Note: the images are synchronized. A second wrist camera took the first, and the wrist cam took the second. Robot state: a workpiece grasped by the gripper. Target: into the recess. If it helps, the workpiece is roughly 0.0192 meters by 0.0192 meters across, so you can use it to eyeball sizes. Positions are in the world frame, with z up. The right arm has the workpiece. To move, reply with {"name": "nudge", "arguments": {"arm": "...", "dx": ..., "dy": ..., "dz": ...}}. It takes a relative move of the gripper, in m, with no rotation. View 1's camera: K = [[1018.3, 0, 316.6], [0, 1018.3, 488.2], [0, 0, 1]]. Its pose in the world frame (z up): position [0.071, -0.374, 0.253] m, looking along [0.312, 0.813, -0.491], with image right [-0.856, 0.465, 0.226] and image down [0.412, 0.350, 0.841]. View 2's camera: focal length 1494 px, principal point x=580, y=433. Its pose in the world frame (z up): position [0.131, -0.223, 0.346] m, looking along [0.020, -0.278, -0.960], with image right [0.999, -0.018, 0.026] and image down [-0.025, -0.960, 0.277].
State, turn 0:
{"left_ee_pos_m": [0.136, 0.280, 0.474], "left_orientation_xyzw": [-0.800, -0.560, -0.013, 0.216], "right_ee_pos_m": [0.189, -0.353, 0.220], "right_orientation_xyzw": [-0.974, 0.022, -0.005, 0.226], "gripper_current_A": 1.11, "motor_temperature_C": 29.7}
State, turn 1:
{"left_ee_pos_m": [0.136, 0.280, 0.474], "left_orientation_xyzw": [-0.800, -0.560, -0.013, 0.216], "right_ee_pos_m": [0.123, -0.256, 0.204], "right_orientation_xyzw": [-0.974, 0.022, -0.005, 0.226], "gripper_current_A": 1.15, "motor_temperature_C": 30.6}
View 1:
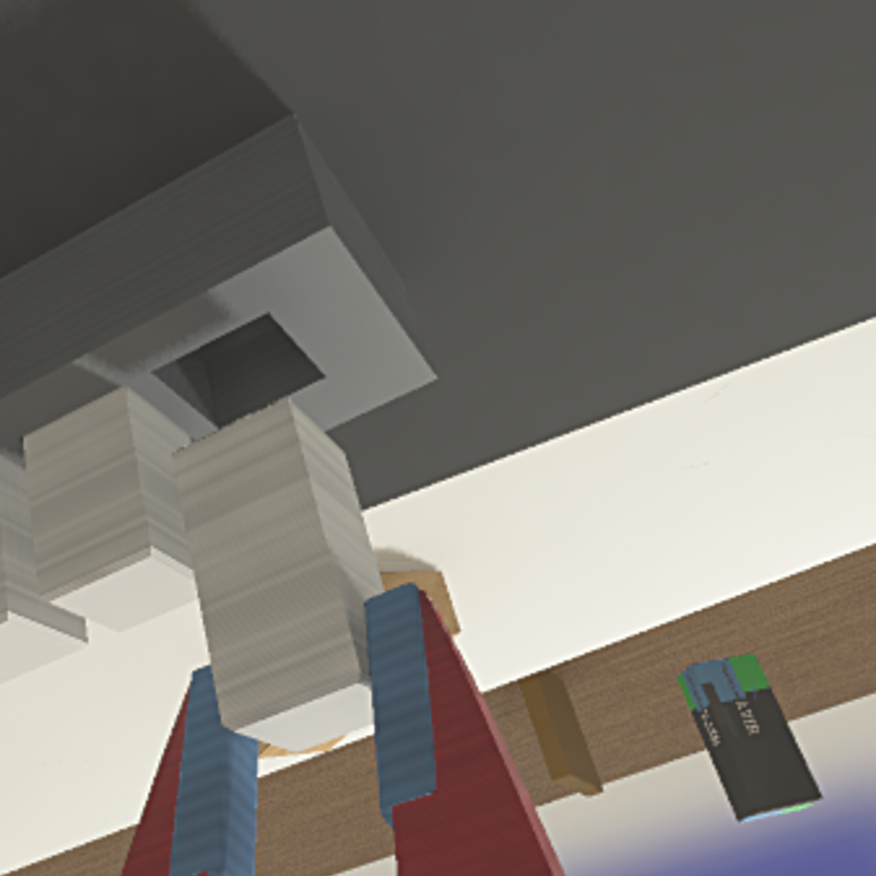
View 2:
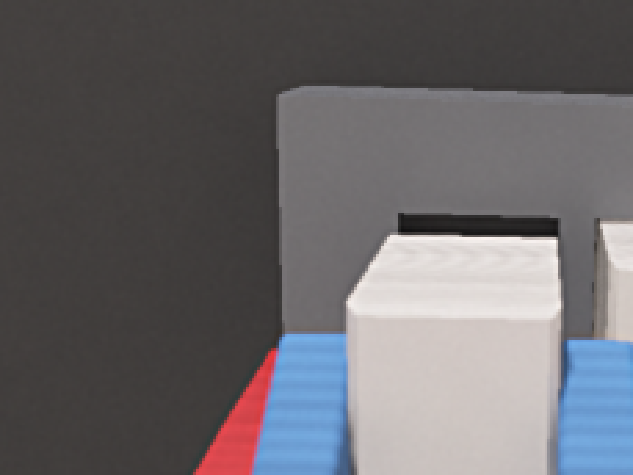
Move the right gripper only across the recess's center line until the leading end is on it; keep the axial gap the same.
{"name": "nudge", "arguments": {"arm": "right", "dx": 0.000, "dy": 0.000, "dz": 0.000}}

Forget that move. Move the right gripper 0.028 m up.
{"name": "nudge", "arguments": {"arm": "right", "dx": 0.000, "dy": 0.000, "dz": 0.028}}
